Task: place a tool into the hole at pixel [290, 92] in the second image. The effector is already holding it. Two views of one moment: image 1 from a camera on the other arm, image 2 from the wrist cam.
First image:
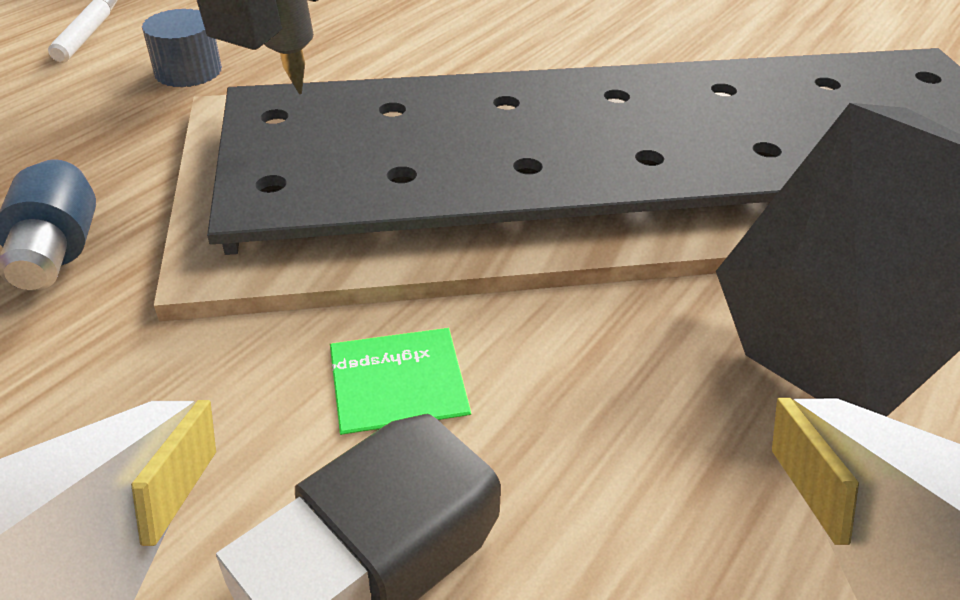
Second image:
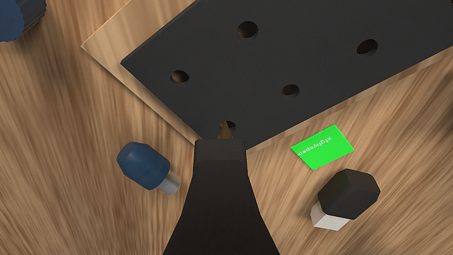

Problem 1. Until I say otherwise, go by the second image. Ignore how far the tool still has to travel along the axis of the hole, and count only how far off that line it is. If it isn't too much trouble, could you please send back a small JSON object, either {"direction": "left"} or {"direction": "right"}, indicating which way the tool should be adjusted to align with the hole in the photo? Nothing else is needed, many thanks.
{"direction": "right"}
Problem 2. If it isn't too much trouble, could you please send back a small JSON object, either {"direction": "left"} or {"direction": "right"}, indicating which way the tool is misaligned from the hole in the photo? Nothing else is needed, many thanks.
{"direction": "left"}
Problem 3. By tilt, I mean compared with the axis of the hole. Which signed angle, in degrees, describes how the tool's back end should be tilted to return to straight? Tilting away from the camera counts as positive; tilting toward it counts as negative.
-6°
